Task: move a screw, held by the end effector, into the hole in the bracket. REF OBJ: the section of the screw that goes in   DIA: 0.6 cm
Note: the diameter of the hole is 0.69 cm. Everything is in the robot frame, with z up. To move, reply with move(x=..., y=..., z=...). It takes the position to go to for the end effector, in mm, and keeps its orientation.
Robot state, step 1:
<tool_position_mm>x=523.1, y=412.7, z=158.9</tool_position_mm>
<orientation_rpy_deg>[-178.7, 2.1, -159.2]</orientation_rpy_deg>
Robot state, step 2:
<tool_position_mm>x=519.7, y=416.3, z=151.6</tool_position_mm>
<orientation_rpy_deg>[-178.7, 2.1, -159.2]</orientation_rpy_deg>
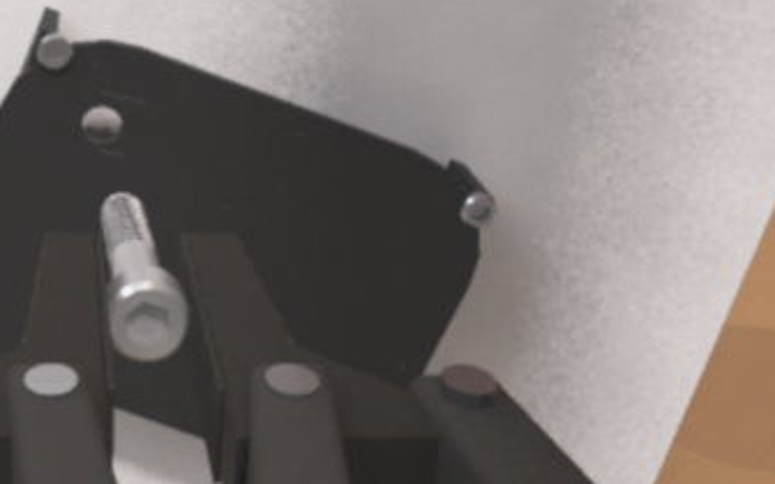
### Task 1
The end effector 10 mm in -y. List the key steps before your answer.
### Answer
Now at x=519.7, y=416.3, z=151.6
Move by x=0.0, y=-10.0, z=0.0
x: 519.7 + 0.0 = 519.7
y: 416.3 - 10.0 = 406.3
z: 151.6 + 0.0 = 151.6
So: move(x=519.7, y=406.3, z=151.6)
